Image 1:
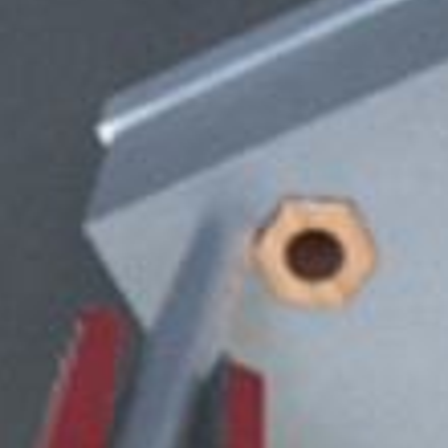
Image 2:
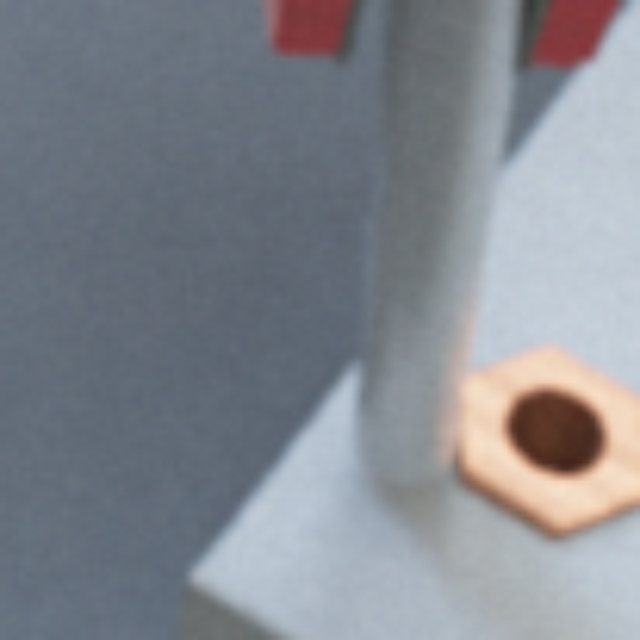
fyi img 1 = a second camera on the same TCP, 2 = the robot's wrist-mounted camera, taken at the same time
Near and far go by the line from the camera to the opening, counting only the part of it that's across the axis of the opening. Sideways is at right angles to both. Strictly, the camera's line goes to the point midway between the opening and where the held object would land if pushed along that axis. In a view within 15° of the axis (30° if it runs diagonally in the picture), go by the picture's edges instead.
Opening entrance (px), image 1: (314, 255)
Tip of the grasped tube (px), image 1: (226, 227)
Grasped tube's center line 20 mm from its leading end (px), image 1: (198, 303)
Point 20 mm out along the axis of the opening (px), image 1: (312, 343)
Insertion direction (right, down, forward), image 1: [0.05, -0.53, 0.85]
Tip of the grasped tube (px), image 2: (404, 439)
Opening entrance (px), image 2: (556, 431)
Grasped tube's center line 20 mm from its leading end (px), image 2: (428, 243)
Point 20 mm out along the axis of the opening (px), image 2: (631, 240)
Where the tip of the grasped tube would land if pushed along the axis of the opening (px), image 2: (403, 443)
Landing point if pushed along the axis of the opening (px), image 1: (227, 225)
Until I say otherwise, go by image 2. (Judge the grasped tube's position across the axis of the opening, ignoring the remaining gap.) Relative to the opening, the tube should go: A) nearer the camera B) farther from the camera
B
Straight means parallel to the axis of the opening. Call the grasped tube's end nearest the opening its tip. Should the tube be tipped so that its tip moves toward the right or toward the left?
Its tip should move toward the left.
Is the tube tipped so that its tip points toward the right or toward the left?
Its tip points toward the right.
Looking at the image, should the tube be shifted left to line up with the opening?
No
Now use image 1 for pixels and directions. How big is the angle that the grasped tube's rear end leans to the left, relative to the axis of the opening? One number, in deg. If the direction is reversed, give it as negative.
5
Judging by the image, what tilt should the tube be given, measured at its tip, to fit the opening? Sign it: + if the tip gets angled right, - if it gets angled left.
-5°
